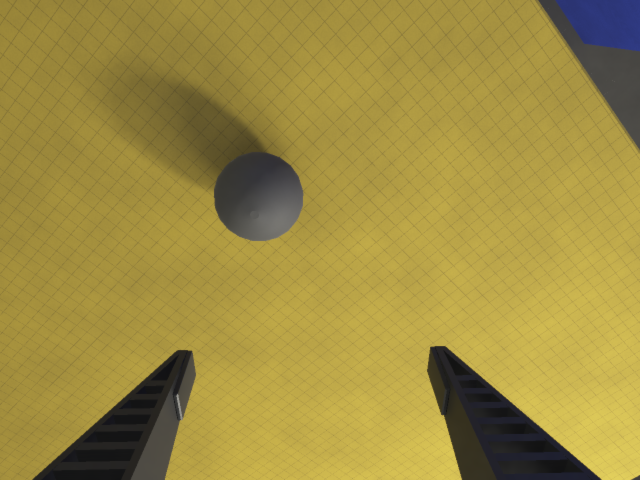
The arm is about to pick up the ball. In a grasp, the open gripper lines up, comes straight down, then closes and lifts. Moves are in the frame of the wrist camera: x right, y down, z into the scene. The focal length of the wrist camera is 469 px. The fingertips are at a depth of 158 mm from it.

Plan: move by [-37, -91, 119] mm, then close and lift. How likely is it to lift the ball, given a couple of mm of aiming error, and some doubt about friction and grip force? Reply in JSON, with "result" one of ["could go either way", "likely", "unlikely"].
{"result": "unlikely"}

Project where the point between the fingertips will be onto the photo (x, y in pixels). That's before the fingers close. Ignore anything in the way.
[253, 154]

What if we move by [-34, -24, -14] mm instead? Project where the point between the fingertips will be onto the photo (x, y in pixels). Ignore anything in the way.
[199, 293]

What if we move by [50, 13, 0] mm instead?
[459, 399]

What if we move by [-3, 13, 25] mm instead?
[306, 376]
